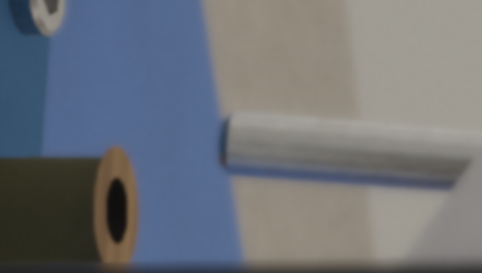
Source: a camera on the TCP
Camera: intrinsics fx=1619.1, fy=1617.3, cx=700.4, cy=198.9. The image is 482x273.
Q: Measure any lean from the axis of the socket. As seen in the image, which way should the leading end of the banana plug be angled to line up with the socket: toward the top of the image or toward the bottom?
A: bottom
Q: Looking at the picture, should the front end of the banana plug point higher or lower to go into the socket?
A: lower
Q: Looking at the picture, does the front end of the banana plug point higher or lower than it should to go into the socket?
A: higher
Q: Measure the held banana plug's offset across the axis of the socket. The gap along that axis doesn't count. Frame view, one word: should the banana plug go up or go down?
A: down
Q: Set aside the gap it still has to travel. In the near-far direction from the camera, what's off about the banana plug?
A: It's too near the camera.
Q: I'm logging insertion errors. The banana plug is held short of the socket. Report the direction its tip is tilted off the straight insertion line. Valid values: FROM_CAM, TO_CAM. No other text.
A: TO_CAM
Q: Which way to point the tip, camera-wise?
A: Away from the camera.
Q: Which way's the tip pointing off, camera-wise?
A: Toward the camera.
